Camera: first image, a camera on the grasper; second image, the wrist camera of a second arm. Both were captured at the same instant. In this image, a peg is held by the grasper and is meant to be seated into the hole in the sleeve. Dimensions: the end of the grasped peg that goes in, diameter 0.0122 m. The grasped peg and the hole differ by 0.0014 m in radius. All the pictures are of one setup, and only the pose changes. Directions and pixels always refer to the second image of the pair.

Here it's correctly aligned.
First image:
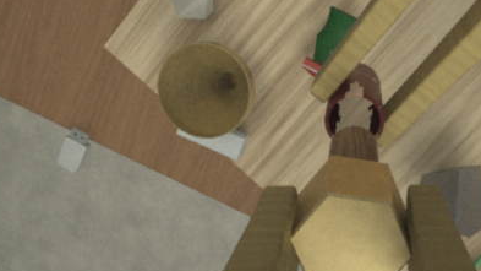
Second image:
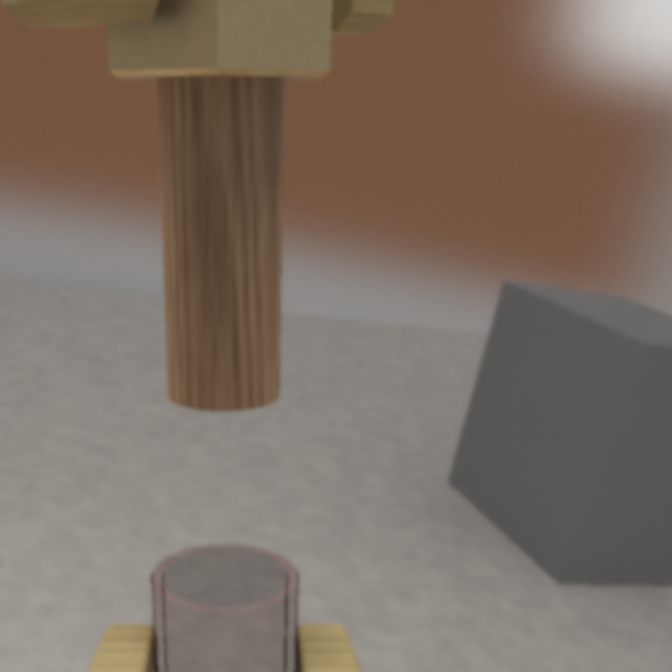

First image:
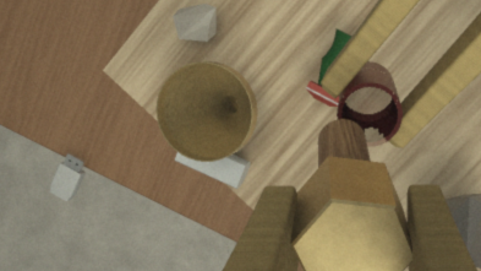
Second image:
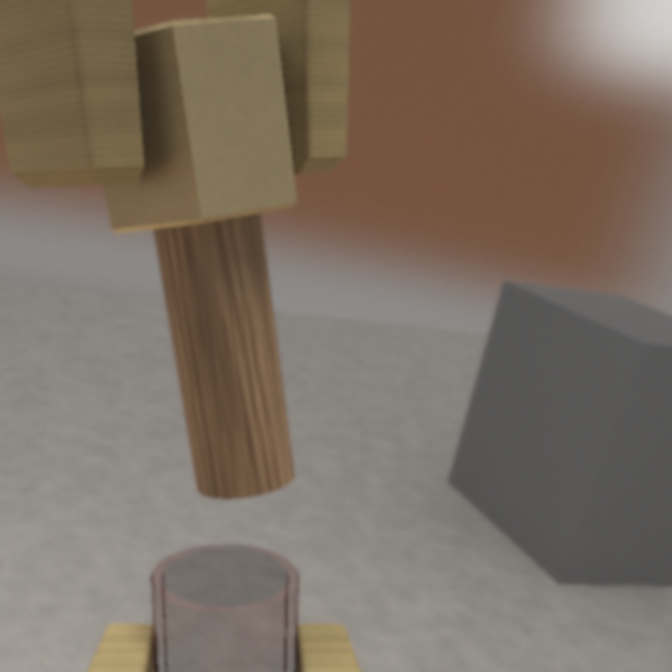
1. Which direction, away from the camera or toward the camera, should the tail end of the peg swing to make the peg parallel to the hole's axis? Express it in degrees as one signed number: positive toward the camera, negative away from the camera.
+3
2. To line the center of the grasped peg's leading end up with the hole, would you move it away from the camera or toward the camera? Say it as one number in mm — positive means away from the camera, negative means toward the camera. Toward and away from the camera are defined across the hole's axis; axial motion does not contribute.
-8
